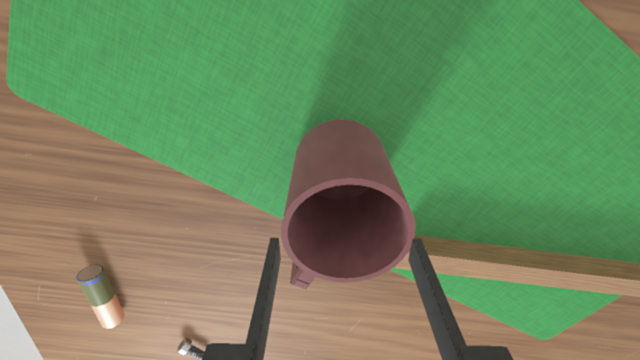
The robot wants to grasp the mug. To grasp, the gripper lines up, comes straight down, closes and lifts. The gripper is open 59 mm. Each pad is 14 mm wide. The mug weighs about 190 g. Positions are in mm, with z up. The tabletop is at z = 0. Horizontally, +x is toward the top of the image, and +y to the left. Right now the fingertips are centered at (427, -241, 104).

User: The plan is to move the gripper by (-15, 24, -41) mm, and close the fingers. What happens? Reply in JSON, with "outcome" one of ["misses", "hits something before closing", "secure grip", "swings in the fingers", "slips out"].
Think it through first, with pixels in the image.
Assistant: Open fingertips: (250, 218) and (348, 219)
Their height above the table: 64 mm
Way in: clear.
The fingers overlap it by 22 mm from their tips.
Width at the pads: 5 mm
Once gripped, the pads press on it about 10° from head-on.
Weight: about 190 g
Center of mass: (337, 195), 30 mm horizontally from the middle of where it's gripped
The pads can hold that.
Answer: {"outcome": "secure grip"}

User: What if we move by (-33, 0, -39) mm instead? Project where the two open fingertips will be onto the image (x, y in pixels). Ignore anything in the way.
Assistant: (291, 243) and (385, 244)

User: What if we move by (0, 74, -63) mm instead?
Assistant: (178, 178) and (269, 178)
